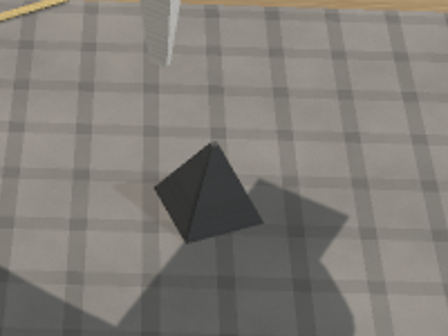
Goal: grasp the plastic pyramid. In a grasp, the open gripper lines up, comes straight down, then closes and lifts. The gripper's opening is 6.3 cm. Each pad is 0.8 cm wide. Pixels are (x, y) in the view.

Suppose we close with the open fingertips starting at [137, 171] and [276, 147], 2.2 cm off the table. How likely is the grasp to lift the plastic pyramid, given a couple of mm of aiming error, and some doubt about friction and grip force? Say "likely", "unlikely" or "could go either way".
could go either way
